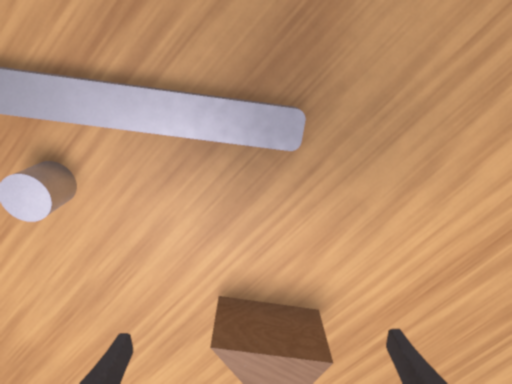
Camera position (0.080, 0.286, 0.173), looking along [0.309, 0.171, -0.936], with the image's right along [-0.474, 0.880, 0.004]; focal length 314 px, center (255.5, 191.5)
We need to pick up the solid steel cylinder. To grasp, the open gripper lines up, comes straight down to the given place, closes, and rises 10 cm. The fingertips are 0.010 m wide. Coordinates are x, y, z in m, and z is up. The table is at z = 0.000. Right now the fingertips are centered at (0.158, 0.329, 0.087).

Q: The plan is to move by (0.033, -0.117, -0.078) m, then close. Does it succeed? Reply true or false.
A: true

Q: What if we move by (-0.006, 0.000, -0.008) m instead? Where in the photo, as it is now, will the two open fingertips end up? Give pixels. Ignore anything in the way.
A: (145, 314) and (388, 310)

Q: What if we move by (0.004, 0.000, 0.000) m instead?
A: (128, 349) and (379, 345)

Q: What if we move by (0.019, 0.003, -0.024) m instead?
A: (143, 329) and (345, 325)
